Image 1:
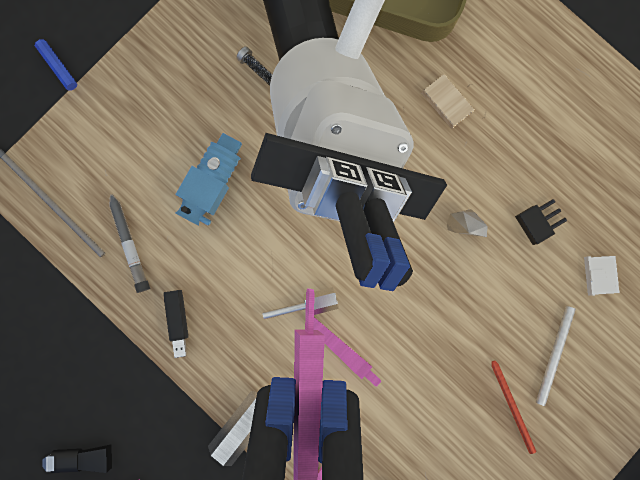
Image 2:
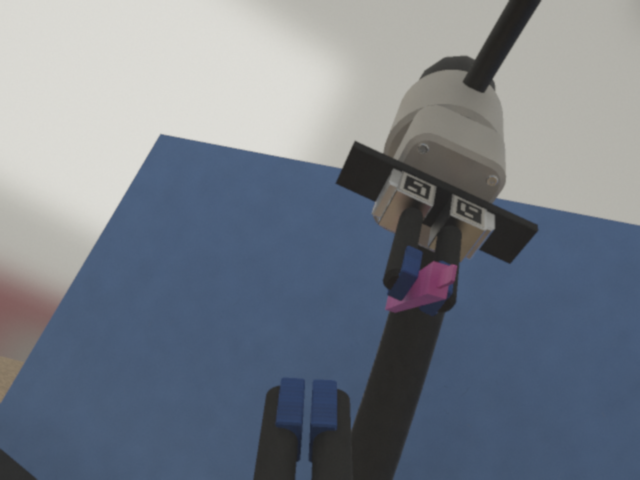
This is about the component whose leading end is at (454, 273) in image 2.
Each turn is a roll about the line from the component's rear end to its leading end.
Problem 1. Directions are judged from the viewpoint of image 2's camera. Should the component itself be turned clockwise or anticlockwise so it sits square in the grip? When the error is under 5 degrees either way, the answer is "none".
Clockwise

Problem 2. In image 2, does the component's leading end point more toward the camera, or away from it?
Toward
